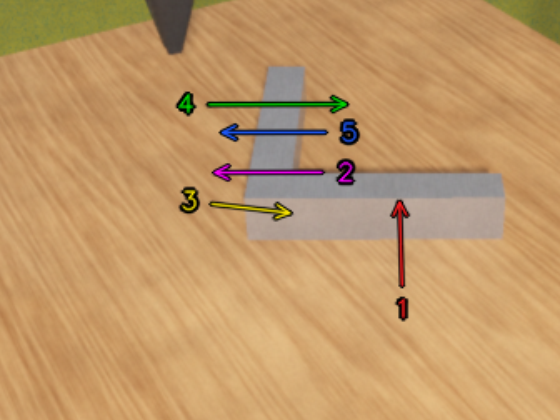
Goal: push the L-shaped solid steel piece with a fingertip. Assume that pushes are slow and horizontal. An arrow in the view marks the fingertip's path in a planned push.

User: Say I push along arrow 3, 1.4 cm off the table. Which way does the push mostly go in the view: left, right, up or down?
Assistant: right

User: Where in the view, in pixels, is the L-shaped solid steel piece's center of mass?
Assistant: (327, 170)

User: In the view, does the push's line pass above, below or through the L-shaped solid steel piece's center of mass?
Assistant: Below it

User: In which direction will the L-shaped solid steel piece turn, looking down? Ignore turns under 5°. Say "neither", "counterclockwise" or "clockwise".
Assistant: counterclockwise
